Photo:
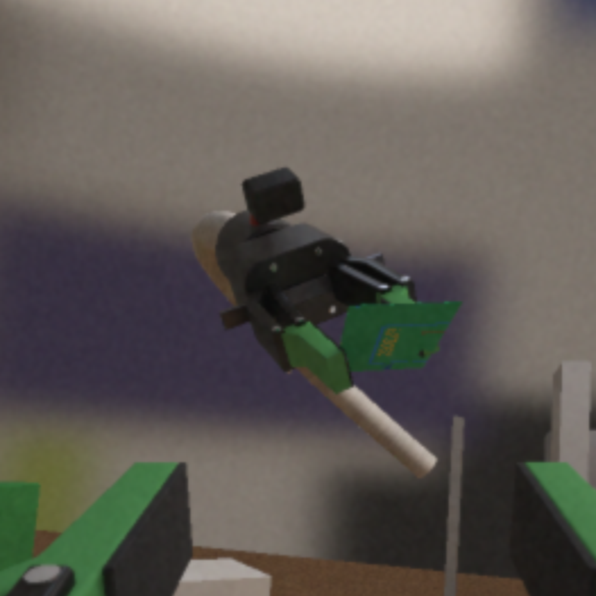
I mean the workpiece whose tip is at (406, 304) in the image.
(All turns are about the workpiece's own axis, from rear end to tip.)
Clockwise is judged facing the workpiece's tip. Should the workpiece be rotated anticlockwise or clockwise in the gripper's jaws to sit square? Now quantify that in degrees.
Anticlockwise, 20°

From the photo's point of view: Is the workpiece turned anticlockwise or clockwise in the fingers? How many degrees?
Clockwise, 20°
